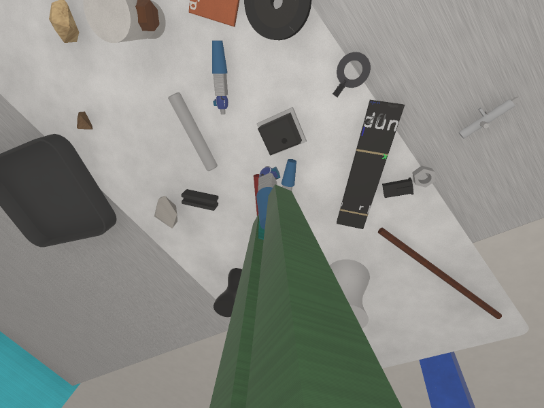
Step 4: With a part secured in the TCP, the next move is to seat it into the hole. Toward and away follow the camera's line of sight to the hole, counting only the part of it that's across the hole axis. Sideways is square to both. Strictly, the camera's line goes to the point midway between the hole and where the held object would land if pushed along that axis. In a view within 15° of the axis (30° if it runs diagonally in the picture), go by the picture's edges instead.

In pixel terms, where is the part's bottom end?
(267, 168)
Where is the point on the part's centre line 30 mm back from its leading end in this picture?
(268, 192)
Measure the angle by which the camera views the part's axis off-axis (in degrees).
27.9°
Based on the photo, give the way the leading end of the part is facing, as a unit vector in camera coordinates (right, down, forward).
[0.00, -0.57, 0.82]
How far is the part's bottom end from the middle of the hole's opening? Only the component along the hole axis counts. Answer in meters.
Can't tell exactly at this size: probably 0.050 to 0.077 m. A closer look would settle it.
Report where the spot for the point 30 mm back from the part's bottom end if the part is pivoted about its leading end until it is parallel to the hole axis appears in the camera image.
(256, 186)
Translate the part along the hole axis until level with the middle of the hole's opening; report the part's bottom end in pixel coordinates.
(284, 140)
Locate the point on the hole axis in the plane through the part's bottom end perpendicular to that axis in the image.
(267, 168)
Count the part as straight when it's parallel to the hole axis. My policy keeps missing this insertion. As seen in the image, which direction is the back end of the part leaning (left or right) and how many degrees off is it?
Right, 14.5 degrees
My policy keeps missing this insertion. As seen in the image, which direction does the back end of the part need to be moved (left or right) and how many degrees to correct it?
Left, 14.5 degrees
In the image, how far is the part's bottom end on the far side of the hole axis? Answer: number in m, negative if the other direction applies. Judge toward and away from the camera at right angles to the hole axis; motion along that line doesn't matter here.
0.000
